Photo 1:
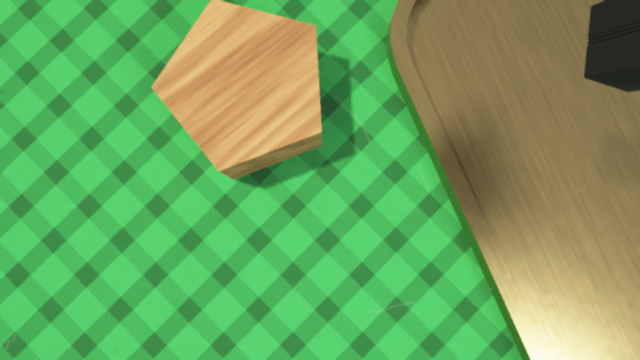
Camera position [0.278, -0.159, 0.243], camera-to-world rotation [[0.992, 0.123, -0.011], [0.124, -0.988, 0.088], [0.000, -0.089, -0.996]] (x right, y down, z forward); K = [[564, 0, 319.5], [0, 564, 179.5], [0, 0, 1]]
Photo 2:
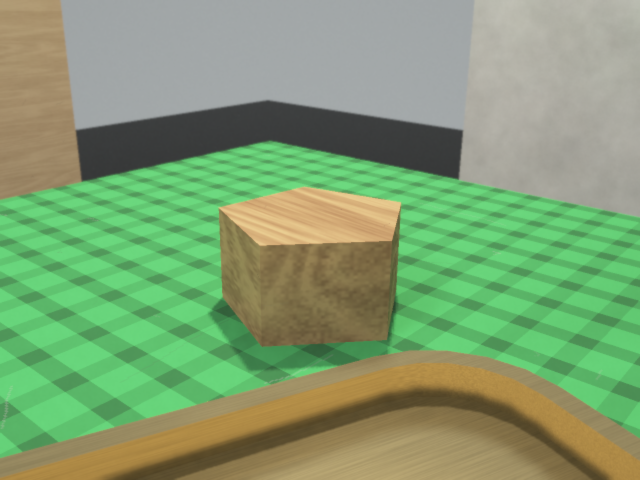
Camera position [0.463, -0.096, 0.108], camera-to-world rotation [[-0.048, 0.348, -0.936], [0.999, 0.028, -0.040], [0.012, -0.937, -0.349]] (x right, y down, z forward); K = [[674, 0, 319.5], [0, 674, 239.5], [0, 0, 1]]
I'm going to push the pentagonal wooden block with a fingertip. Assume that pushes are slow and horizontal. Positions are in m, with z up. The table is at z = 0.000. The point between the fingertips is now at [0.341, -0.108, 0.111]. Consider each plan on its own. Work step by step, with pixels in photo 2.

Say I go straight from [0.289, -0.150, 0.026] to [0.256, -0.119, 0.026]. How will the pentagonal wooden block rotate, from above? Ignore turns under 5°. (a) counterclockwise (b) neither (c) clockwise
Center of mass: [314, 261]
Path: [159, 288] to [278, 250]
Looking along the push, its line passes 0.001 m right of the center of mass.
That leaves almost no lever to turn it.
Answer: b

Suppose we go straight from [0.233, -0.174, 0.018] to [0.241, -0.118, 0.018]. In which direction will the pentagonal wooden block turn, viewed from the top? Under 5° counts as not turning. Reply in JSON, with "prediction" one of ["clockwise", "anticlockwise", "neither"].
Center of mass: [314, 261]
Path: [137, 243] to [285, 255]
The line of the push goes through the center of mass.
That leaves almost no lever to turn it.
Answer: {"prediction": "neither"}
